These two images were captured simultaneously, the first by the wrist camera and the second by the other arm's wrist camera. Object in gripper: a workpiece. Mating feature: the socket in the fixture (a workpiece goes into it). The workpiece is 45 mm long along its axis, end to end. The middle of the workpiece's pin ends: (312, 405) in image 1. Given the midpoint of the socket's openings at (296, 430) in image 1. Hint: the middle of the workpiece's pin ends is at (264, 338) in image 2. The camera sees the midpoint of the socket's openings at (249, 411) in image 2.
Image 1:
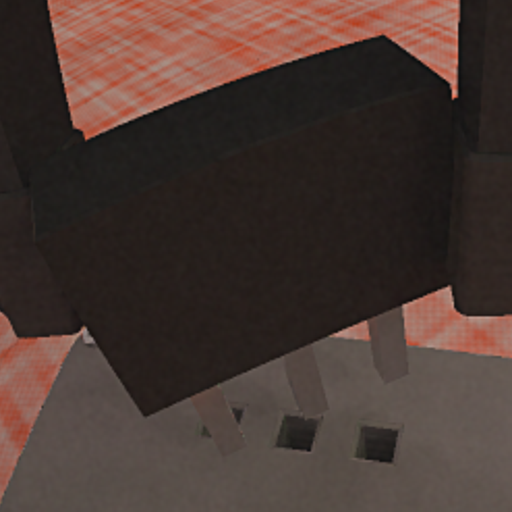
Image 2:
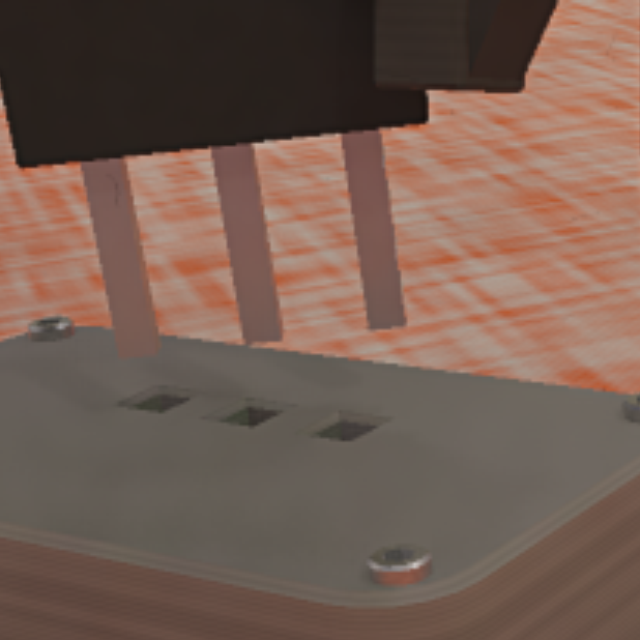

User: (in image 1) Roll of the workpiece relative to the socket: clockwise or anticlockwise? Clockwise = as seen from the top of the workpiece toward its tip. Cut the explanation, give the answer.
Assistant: Anticlockwise

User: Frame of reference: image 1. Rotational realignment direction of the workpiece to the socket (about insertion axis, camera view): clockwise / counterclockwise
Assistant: clockwise

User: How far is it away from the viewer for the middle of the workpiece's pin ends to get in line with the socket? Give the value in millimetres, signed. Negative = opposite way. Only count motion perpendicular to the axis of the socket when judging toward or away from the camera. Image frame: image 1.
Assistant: 1.7

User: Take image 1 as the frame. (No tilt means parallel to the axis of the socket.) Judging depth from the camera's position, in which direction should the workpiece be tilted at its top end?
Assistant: Toward the camera's position

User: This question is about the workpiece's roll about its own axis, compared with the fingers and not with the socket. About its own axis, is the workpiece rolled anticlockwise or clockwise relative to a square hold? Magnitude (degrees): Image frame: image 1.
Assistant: Anticlockwise, 24°

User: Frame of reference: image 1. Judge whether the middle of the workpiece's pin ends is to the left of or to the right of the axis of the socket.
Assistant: Right

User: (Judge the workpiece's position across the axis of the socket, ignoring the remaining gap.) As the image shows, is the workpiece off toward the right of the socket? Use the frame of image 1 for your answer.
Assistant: Yes
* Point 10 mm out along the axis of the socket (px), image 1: (284, 392)
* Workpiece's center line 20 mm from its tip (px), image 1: (281, 304)
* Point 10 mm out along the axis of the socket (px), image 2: (233, 313)
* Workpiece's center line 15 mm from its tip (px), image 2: (237, 180)
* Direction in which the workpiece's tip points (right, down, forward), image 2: [0.10, 0.90, 0.43]
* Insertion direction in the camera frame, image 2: [0.07, 0.88, 0.48]
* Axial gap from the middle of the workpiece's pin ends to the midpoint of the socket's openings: 7.8 mm
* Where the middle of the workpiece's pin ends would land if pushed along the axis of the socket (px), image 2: (276, 415)
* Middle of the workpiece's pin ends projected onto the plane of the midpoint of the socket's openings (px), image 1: (319, 434)
